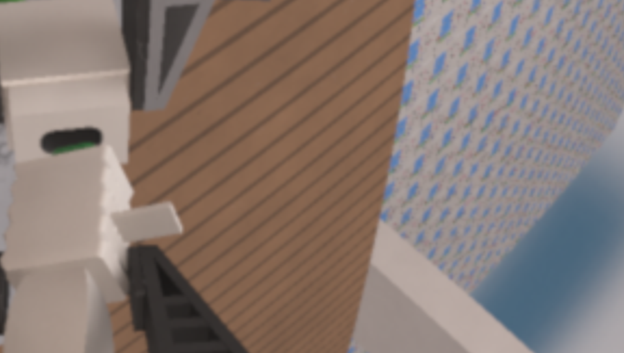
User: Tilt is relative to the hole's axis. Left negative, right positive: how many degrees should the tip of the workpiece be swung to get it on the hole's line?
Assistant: -10°
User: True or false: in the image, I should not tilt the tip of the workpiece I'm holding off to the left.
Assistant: False
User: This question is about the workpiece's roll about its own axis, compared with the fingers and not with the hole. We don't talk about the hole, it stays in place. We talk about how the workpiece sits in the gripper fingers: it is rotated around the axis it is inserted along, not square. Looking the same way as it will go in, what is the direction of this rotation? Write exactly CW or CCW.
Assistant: CCW
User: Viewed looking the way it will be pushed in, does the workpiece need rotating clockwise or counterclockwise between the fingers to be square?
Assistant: clockwise
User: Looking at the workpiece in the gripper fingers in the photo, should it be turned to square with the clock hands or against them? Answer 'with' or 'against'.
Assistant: with
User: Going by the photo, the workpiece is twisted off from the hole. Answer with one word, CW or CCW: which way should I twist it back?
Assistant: CW
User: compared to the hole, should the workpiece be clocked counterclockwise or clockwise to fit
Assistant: clockwise
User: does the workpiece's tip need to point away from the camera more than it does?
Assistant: no
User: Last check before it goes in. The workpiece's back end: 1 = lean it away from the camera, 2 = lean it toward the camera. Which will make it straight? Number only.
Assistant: 1
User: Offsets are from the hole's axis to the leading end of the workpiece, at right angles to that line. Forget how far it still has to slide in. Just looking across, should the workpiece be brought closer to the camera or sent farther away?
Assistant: farther away
